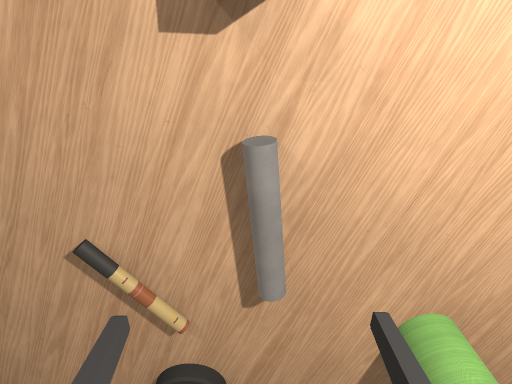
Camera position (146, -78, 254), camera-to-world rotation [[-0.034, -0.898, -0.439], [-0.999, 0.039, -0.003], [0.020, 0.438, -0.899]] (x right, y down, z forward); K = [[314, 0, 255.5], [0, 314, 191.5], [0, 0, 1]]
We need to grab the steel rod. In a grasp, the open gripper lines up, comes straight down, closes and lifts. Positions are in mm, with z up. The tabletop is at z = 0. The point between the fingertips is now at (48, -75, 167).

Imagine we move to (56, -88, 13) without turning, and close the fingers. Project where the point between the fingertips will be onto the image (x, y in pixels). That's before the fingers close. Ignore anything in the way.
(264, 160)

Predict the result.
It swings in the fingers, since they grip too far from its center of mass.
